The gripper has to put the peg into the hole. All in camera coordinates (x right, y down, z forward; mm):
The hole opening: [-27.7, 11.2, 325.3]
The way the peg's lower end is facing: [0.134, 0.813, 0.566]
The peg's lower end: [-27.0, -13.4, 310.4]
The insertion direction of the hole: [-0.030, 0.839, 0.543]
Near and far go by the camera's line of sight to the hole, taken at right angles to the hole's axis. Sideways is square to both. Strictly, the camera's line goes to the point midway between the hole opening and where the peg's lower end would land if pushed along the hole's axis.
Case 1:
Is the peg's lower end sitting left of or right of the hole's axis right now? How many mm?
left, 0.2 mm
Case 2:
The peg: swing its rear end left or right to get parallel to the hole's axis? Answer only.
right
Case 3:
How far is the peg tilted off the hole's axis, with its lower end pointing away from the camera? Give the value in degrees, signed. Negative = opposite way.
1
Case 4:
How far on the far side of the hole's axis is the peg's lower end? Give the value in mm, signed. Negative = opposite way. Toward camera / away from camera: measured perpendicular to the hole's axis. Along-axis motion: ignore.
0.9
